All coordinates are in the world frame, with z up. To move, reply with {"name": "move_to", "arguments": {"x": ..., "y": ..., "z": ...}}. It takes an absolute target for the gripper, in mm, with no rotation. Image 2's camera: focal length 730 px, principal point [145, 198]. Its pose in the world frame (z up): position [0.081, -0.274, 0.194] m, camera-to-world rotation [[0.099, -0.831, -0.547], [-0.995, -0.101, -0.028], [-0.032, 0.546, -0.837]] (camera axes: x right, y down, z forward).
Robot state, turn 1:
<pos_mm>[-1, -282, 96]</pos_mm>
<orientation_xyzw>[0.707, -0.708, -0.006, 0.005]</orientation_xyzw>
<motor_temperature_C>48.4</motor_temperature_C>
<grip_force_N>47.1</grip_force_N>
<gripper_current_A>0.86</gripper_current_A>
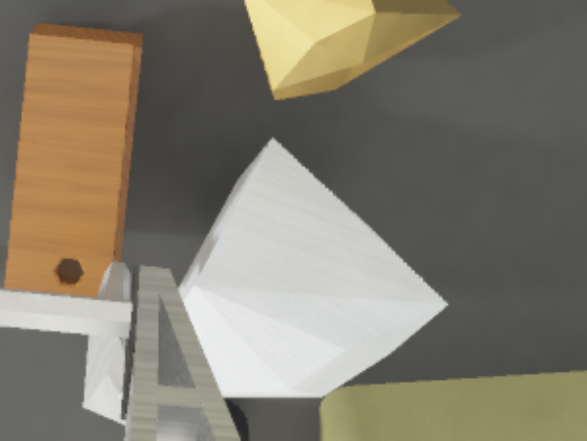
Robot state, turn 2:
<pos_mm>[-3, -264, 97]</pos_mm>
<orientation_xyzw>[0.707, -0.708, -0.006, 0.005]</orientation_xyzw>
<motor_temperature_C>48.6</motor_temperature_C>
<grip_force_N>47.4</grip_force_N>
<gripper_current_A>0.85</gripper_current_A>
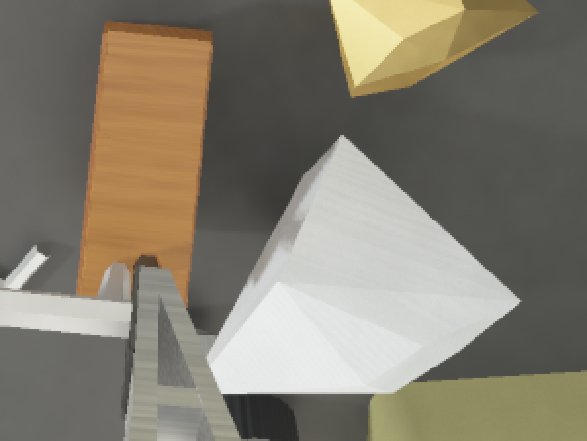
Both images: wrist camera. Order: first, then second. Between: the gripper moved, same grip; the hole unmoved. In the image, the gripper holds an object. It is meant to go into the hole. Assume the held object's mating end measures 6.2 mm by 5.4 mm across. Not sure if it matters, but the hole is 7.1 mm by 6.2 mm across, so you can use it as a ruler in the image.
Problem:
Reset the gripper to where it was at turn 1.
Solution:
{"name": "move_to", "arguments": {"x": -1, "y": -282, "z": 96}}

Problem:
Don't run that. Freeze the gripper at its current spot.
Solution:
{"name": "move_to", "arguments": {"x": -3, "y": -264, "z": 97}}

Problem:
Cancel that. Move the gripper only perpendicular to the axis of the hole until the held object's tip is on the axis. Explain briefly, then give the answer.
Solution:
Now at [-3, -264, 97]
Move by [2, -7, -1]
x: -3 + 2 = -1
y: -264 - 7 = -271
z: 97 - 1 = 96
=> {"name": "move_to", "arguments": {"x": -1, "y": -271, "z": 96}}
